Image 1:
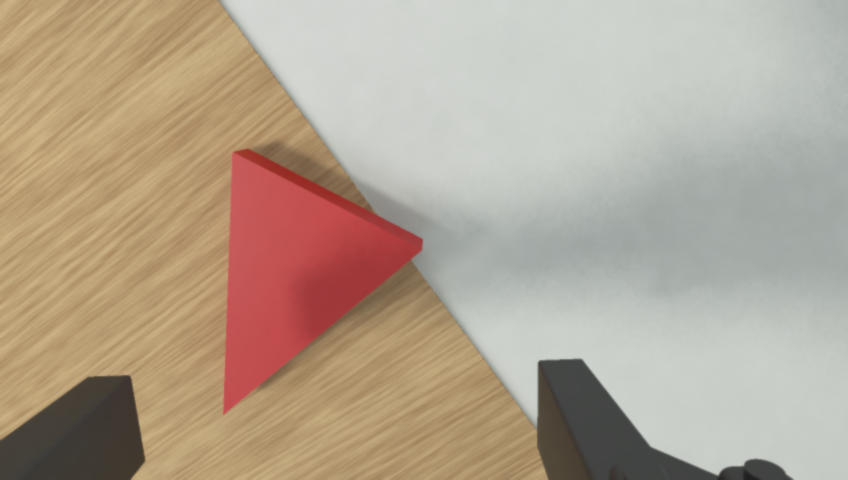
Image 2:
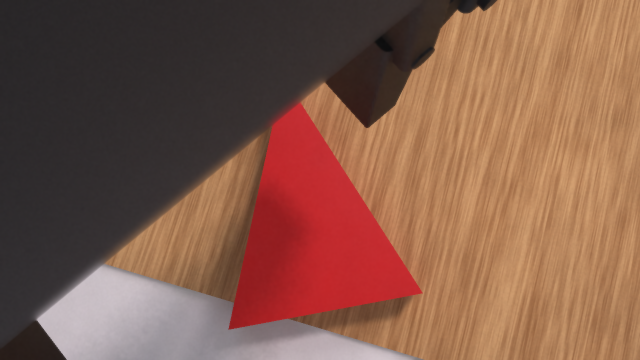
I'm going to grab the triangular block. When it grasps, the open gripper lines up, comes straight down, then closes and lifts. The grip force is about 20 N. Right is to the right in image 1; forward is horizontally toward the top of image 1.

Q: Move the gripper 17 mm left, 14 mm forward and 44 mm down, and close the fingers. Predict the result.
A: A finger catches its edge, and pushes it aside.
